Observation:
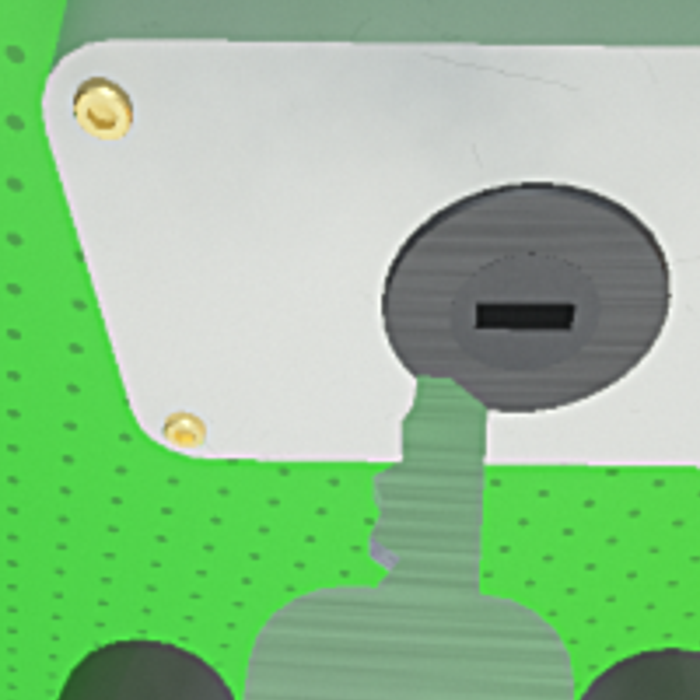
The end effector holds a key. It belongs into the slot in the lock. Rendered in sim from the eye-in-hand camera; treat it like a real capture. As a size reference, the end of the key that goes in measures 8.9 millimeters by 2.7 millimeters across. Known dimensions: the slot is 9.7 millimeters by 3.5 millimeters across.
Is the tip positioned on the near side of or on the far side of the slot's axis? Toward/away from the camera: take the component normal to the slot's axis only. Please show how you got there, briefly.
Tip at (433, 389), slot at (524, 316)
Gap along the axis ≈ 21.1 mm
Pushed straight in, it lands at (435, 207)
Its miss has a component of 112.1 px to the near side
Scale that way ≈ 8.64 px/mm
Offset = 112.1 / 8.64 = 13.0 mm
=> Near side
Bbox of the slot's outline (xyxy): [474, 301, 576, 330]
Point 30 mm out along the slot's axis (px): (534, 569)
